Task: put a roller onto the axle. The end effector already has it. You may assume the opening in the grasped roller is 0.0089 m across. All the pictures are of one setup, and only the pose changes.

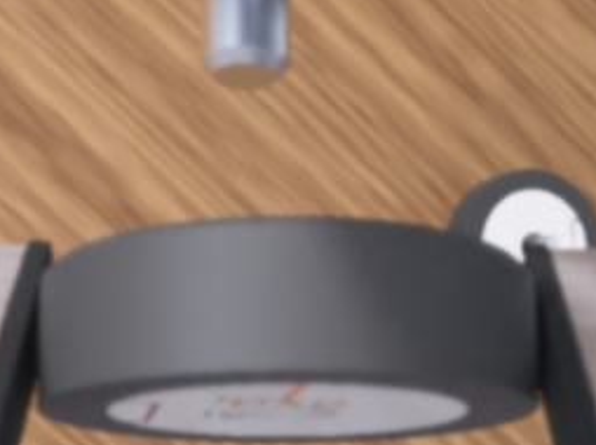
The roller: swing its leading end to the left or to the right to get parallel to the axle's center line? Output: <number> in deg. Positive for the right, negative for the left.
0.4

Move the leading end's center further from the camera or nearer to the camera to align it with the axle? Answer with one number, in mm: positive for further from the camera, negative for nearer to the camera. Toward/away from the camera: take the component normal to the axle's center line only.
0
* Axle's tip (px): [245, 77]

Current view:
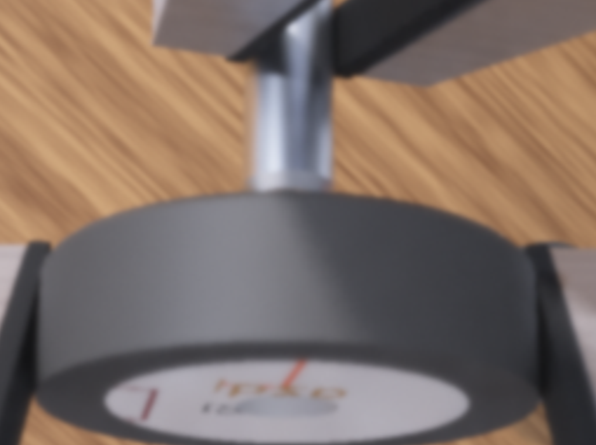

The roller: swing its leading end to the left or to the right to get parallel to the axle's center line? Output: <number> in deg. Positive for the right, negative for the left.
0.0

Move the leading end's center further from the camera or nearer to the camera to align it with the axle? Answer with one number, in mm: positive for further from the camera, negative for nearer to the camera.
0
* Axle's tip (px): [288, 199]

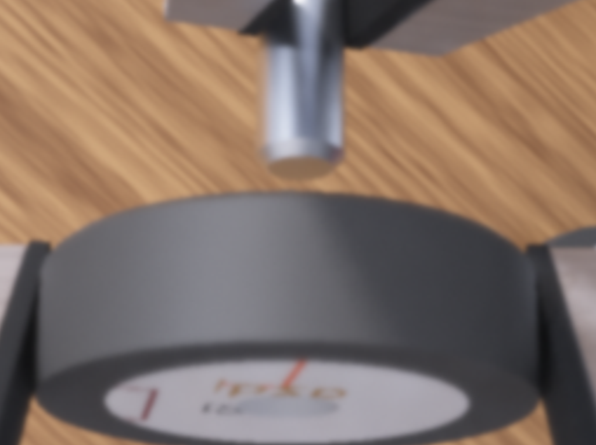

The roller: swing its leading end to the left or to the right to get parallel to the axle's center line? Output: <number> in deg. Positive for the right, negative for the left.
0.0

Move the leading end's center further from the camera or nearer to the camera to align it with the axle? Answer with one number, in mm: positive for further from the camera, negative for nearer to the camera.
2
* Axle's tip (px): [300, 168]

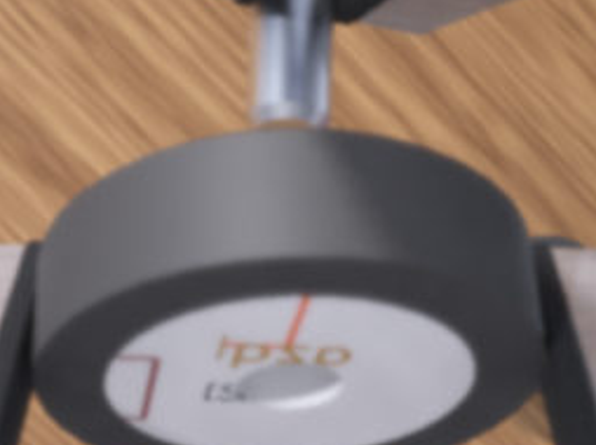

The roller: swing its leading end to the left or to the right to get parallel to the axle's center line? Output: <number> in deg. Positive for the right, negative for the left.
4.4

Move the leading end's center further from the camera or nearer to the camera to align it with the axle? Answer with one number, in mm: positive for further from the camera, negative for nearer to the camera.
7
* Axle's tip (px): [287, 131]

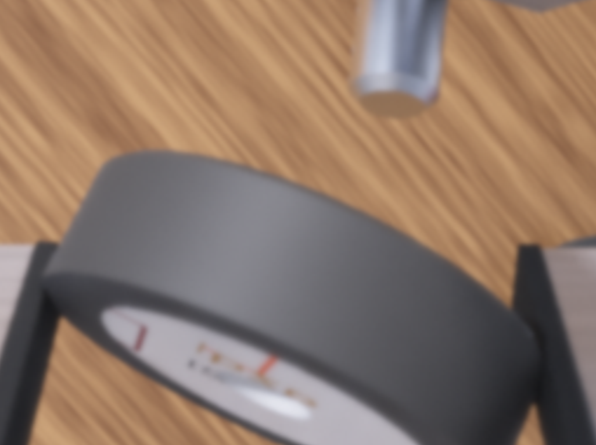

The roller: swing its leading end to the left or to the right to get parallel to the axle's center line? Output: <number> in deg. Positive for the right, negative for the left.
-17.7

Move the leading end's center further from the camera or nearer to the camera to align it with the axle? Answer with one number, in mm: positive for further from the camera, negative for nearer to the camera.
-1
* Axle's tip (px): [392, 104]

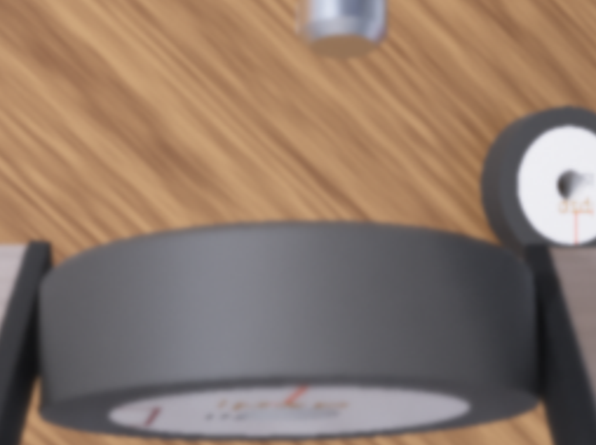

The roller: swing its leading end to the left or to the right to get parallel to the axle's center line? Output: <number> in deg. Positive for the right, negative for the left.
1.8
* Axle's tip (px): [343, 46]

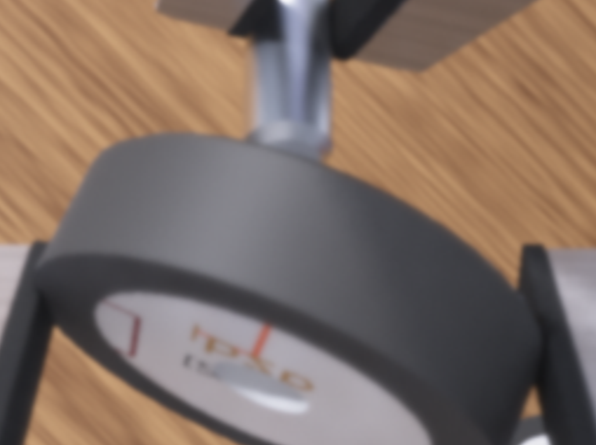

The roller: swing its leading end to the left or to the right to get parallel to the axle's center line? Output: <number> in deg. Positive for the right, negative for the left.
-22.3

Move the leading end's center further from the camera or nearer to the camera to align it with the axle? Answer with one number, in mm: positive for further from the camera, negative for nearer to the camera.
-1
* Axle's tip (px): [287, 158]

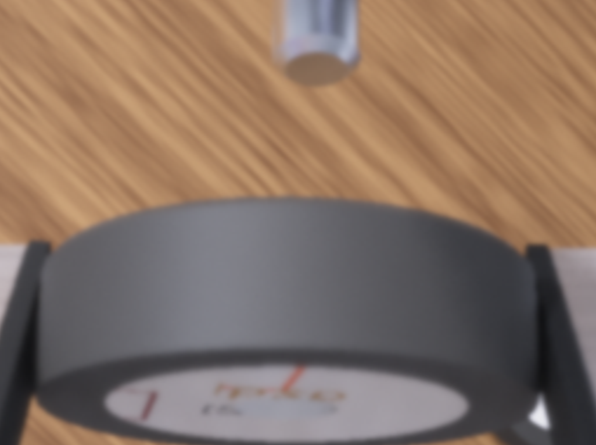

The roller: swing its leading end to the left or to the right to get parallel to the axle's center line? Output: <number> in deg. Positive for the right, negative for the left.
-0.3

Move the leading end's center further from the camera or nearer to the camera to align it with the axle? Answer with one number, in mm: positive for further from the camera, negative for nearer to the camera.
0
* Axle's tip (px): [316, 69]
